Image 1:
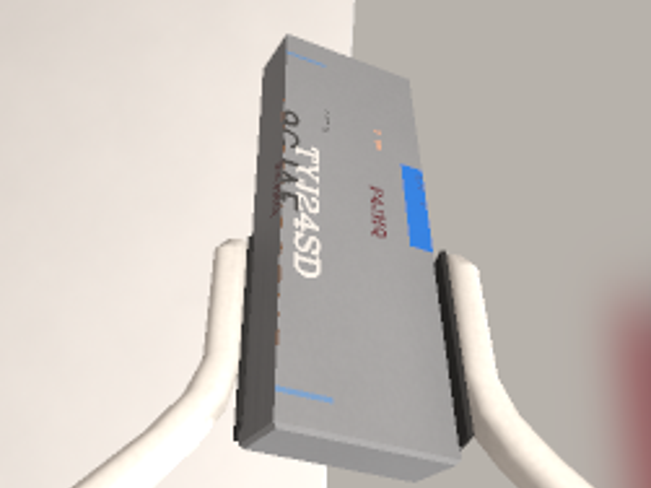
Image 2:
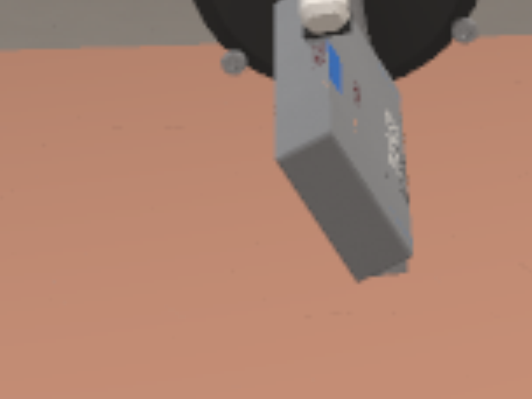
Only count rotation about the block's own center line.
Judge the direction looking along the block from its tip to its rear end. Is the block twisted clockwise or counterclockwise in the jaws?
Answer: Counterclockwise
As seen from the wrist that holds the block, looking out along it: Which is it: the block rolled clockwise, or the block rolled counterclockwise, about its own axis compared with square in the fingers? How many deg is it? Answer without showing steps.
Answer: Clockwise, 21°
